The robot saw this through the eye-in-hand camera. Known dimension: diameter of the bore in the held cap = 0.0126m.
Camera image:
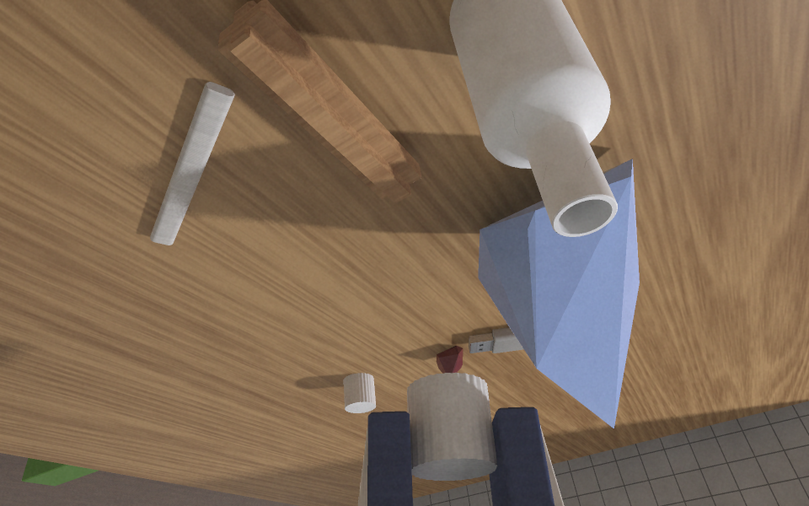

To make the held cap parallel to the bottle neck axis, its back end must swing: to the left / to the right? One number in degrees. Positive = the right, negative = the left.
4.5

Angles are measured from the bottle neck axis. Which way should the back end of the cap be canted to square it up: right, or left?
It should be canted right.

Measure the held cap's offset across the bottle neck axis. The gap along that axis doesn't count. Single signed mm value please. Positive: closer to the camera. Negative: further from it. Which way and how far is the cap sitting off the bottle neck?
-29

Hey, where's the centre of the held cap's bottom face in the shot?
x=446, y=388

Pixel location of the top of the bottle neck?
x=584, y=217

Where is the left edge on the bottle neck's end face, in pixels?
x=552, y=225

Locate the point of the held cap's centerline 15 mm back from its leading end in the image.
x=452, y=461

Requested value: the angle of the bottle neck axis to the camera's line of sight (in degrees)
55.5°

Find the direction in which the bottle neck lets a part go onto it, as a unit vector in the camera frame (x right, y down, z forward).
[-0.11, -0.80, 0.58]

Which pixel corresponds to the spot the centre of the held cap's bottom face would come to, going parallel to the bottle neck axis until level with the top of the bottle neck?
x=437, y=331
